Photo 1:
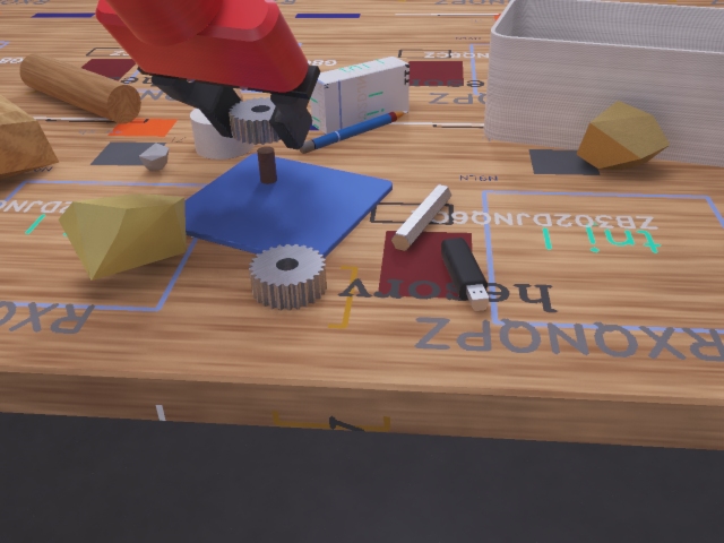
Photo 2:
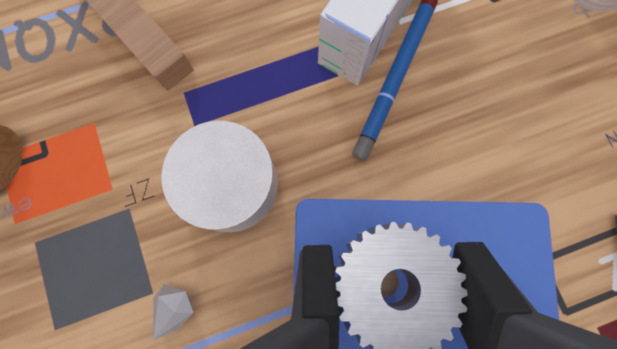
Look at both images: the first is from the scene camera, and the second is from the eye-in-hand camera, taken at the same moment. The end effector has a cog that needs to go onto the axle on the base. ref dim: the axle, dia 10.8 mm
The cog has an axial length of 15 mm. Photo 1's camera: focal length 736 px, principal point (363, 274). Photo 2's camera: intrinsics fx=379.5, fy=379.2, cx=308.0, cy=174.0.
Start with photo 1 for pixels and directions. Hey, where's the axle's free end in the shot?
(265, 150)
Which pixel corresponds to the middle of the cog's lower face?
(263, 131)
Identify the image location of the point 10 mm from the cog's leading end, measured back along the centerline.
(261, 116)
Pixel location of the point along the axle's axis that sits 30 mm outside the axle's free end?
(260, 104)
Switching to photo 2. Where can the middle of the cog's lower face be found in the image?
(390, 284)
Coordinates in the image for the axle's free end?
(383, 281)
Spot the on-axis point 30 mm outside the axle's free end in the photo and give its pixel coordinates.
(404, 290)
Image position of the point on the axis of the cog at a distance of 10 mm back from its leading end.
(397, 287)
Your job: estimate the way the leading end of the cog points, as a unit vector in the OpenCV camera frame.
[0.00, 0.19, 0.98]
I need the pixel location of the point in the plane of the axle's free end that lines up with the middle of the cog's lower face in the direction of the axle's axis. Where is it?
(383, 281)
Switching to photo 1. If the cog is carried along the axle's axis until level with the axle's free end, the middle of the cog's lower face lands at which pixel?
(265, 150)
